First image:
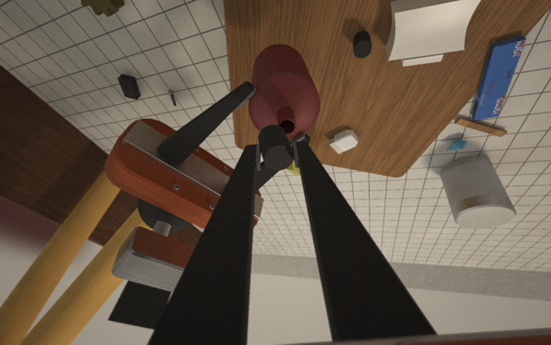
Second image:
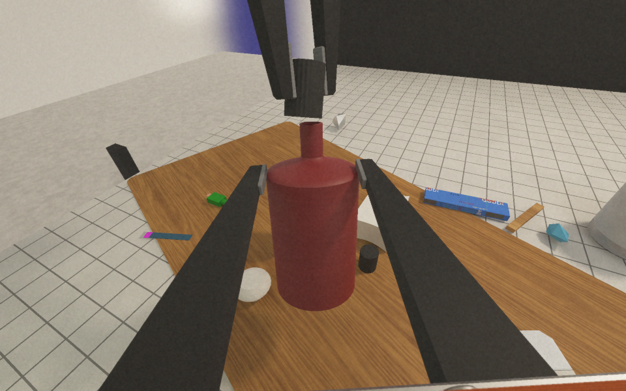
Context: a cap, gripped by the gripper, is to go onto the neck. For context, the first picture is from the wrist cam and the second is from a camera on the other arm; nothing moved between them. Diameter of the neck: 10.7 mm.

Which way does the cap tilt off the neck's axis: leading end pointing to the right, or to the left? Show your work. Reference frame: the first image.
Leading end at [271, 137]
20 mm back along its center line: [279, 157]
If it were straight, that would be at [272, 158]
The difference has a component of 6.2 px to the right
At about 1.98 px/mm, that's 6.2 / 1.98 = 3.1 mm
Its rear end leans asin(3.1 / 20) = 9° that way, so its leading end points to the left
=> Left

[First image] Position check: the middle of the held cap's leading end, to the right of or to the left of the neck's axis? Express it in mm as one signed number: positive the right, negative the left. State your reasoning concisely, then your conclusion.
Leading end at [271, 137], neck at [287, 127]
Gap along the axis ≈ 3.7 mm
Pushed straight on, it lands at [271, 133]
Its miss has a component of 15.9 px to the left
Scale that way ≈ 1.73 px/mm
Offset = 15.9 / 1.73 = 9.2 mm
=> -9.2

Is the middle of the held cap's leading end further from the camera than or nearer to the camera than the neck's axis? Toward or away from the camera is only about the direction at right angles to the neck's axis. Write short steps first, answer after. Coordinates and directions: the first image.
The first image: leading end at [271, 137], neck at [287, 127]
The second image: leading end at [303, 117], neck at [311, 122]
Let g be the gap along the axis, d the offset away from the first image's camera, and s the offset to the right in the first image
s ≈ -9.1 mm
In the first image it looks 4.3 mm out along the axis: 0.5 g + 0.87 d + 0.06 s = 4.3
In the second image it looks 2.4 mm out along the axis: 0.99 g - 0.09 d + 0.1 s = 2.4
Solving: g = 3.7 mm, d = 3.5 mm
=> Further
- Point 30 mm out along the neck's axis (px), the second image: [308, 48]
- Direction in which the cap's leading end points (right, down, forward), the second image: [-0.07, 0.96, 0.29]
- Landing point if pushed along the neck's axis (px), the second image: [303, 126]
